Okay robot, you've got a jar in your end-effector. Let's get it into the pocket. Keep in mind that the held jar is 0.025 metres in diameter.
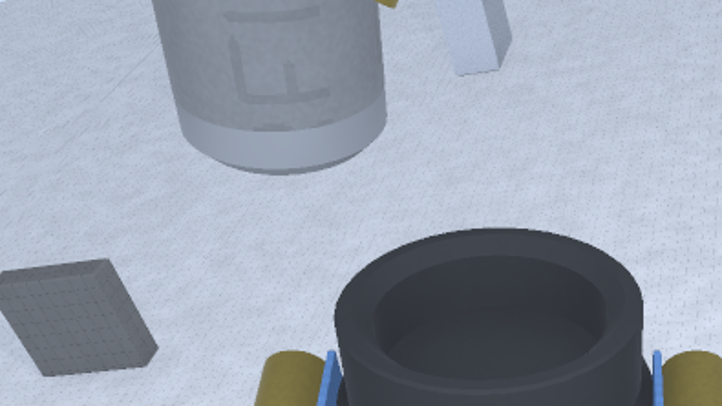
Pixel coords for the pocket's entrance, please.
(489, 300)

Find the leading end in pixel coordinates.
(287, 132)

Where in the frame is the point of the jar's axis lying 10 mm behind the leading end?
(276, 55)

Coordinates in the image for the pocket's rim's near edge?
(507, 367)

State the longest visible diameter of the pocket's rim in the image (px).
239

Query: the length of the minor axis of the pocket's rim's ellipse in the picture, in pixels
127

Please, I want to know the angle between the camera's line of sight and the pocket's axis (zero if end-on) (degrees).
58.2

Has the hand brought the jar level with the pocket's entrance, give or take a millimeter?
no

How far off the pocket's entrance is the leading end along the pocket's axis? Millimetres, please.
11.7 mm

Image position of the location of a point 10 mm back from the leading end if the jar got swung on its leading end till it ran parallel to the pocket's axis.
(272, 53)

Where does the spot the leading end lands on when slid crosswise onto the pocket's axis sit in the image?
(483, 211)

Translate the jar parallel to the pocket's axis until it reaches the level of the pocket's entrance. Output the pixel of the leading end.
(303, 215)

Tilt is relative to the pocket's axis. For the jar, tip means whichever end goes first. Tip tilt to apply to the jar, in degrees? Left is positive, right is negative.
-2.4°

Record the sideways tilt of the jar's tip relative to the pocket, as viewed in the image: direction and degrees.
Left, 2.4°

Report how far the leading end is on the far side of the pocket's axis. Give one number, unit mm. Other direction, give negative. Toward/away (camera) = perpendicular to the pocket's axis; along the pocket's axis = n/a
+26.1

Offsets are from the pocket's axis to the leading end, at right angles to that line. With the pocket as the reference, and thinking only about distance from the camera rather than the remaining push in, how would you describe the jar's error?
Further from the camera than the target

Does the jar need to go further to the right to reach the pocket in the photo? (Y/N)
Y

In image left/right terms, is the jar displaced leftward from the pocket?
Yes

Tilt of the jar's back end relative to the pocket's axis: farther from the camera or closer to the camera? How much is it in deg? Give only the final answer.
5.0° closer
